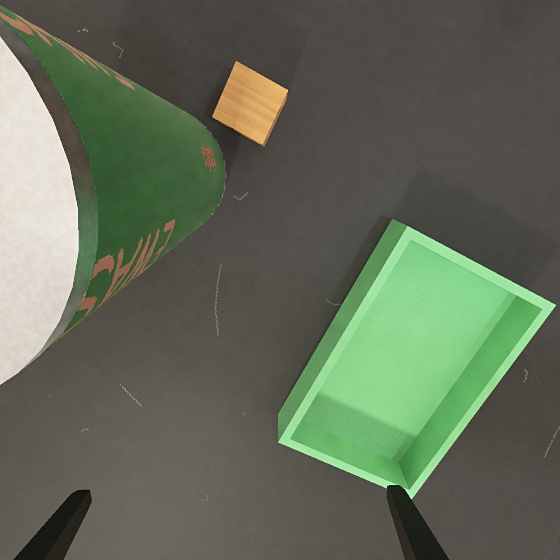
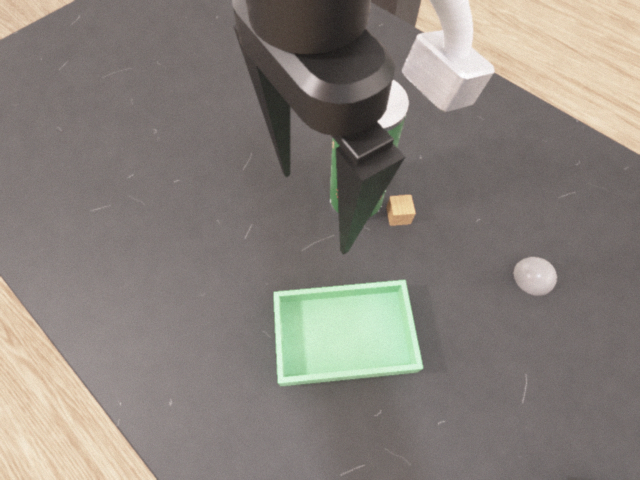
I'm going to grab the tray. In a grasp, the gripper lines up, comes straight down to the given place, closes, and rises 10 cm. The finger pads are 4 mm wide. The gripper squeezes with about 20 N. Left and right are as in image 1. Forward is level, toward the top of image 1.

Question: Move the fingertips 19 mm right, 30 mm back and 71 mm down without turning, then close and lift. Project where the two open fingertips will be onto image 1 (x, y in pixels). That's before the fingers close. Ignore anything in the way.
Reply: (217, 421) and (382, 419)

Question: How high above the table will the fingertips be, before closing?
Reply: 29 mm

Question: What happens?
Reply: The fingers miss it, and close on air.
